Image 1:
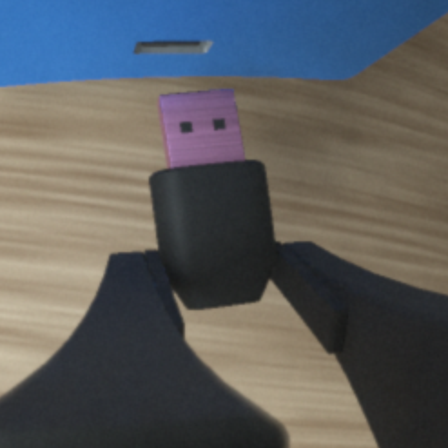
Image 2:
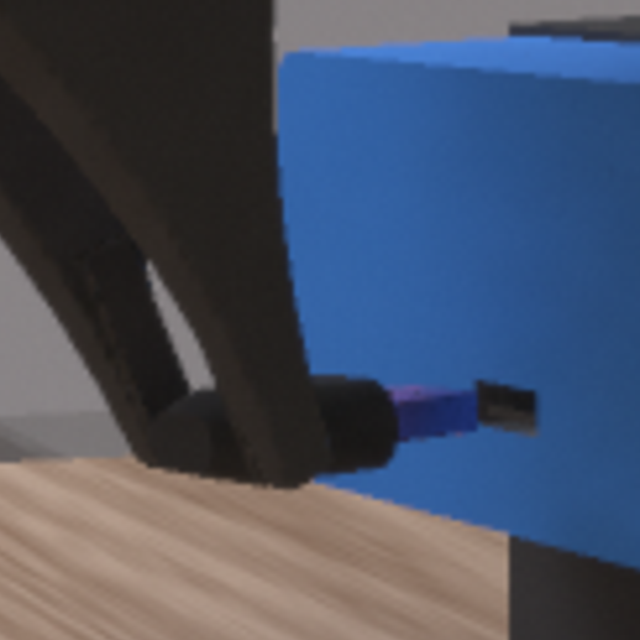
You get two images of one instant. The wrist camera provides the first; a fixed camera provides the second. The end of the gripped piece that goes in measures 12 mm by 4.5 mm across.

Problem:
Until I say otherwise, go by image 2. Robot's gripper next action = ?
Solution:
Tilt the gripped piece's tail end 2° up in the image and 3° away from the camera, pivoting on its tip. Twist it 3° clockwise, as seen from its tail end. Shift the gripped piece 0.5 mm down in the image and 2.4 mm away from the camera. Then push it straight in.
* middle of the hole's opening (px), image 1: (172, 47)
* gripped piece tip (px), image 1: (194, 94)
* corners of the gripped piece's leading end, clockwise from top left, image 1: (158, 94), (233, 87), (227, 95), (156, 102)
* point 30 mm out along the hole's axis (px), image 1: (192, 227)
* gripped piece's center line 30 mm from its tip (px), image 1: (221, 281)
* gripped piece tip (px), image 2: (446, 408)
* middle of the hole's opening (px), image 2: (505, 407)
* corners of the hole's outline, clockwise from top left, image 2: (473, 378), (537, 391), (537, 438), (474, 423)
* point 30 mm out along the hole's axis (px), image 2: (263, 428)
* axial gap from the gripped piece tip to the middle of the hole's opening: 8.8 mm
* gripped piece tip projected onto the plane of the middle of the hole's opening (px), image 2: (516, 402)
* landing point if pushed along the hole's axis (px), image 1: (187, 44)
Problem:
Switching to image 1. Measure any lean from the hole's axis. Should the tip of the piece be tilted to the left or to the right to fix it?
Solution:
The tip should be tilted to the right.
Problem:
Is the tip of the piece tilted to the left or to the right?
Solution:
The tip is tilted to the left.
